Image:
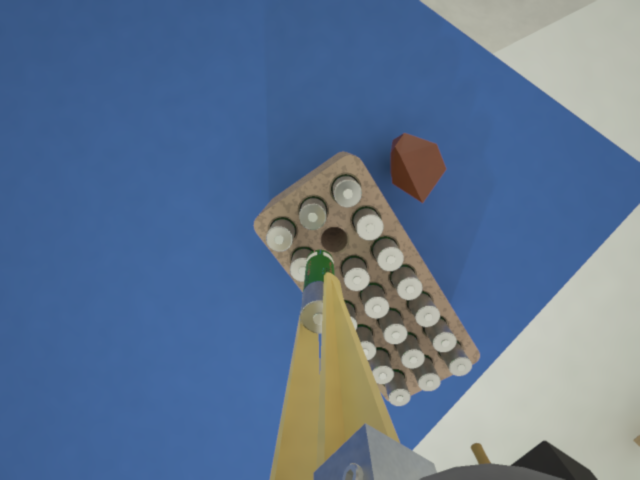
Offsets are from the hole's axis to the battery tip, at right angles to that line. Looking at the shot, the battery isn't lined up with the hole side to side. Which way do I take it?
Right

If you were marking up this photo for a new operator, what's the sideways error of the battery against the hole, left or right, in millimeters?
Left, 11.3 mm

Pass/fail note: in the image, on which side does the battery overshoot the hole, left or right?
Left

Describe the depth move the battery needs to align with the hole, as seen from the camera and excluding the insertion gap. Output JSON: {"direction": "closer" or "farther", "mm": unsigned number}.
{"direction": "closer", "mm": 5.2}

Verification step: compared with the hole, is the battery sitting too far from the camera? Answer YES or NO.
YES
